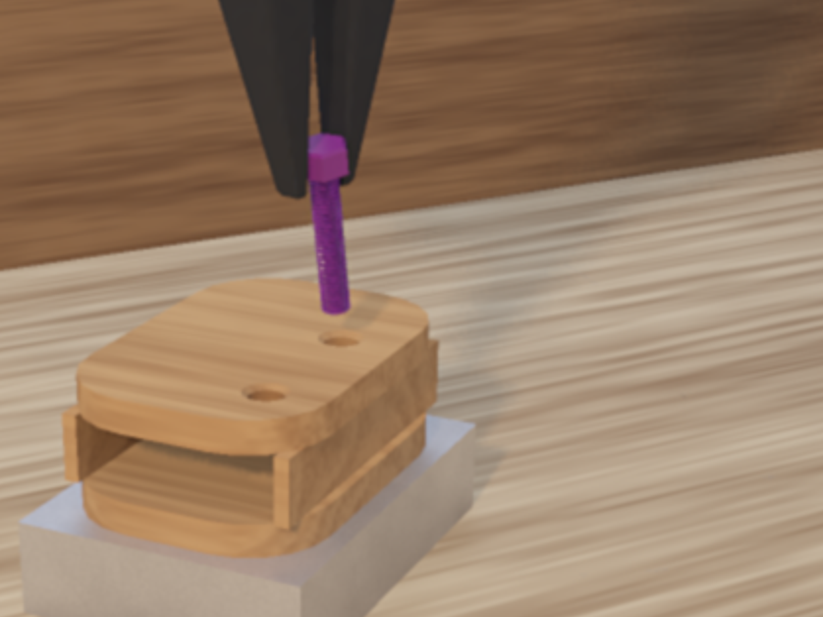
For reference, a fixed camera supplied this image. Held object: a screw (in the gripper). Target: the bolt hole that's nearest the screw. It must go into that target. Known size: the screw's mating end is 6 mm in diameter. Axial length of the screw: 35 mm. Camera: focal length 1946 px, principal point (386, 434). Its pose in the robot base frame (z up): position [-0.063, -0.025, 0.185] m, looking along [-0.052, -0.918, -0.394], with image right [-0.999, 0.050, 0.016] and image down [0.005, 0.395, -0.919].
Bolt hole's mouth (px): (341, 338)
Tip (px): (336, 308)
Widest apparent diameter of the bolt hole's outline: 36 px
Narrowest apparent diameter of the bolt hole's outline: 12 px
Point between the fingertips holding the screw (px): (315, 189)
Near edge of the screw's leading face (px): (336, 315)
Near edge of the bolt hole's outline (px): (341, 344)
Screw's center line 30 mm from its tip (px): (323, 170)
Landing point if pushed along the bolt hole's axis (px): (335, 346)
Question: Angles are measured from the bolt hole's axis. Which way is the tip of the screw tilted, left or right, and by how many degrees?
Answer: Right, 5 degrees
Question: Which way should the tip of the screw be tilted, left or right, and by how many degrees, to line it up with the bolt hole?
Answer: Left, 5 degrees
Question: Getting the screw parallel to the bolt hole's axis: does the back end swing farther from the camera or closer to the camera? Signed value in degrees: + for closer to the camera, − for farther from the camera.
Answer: -10
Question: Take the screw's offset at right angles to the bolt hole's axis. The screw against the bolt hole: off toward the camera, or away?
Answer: toward the camera
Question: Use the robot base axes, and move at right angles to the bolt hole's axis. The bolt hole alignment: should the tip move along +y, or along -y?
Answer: -y
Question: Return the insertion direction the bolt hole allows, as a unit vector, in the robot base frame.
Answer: [0.00, 0.00, -1.00]
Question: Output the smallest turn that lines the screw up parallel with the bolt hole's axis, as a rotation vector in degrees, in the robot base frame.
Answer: [10, -5, 0]
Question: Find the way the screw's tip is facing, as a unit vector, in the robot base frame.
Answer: [-0.09, -0.17, -0.98]
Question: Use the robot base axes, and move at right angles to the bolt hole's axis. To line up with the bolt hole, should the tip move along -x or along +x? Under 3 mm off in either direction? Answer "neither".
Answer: neither
